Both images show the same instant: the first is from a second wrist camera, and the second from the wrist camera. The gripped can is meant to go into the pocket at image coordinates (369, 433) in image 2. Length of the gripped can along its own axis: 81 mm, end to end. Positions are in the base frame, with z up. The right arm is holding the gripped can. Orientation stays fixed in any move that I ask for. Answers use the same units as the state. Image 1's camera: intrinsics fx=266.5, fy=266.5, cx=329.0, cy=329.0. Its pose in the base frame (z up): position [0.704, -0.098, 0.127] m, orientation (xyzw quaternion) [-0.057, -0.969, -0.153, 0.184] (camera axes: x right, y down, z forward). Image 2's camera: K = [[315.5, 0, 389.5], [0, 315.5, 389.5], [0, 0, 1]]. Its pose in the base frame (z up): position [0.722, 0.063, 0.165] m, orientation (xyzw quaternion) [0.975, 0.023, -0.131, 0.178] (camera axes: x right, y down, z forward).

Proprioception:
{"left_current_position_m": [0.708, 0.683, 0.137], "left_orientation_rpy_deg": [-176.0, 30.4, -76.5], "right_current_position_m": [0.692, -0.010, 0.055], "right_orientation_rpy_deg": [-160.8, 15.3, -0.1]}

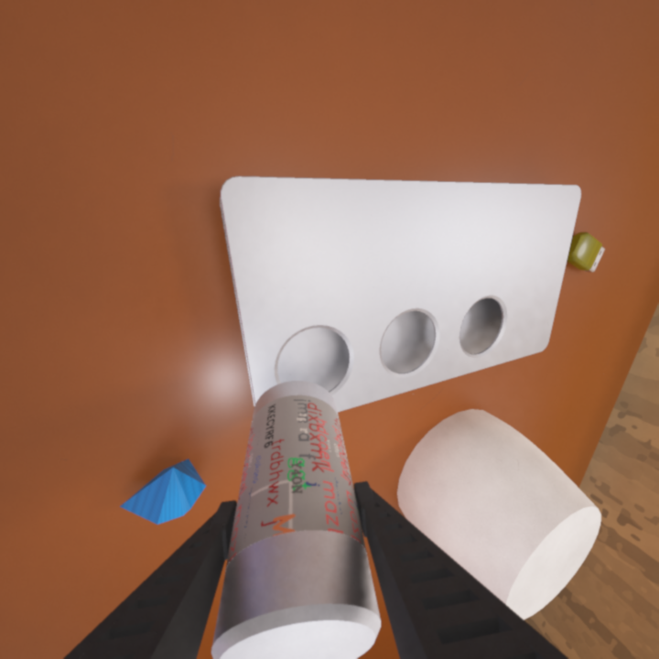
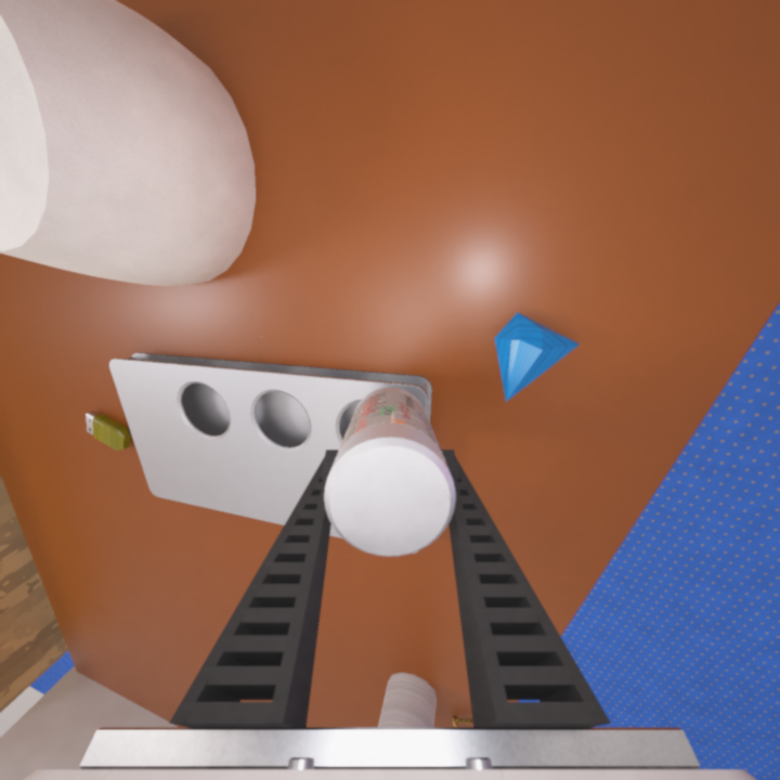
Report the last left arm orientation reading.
[-176.0, 30.4, -76.5]
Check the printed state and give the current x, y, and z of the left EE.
[0.708, 0.683, 0.137]
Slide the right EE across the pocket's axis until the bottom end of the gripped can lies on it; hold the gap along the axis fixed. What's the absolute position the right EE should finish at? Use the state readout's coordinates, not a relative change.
[0.675, -0.026, 0.055]
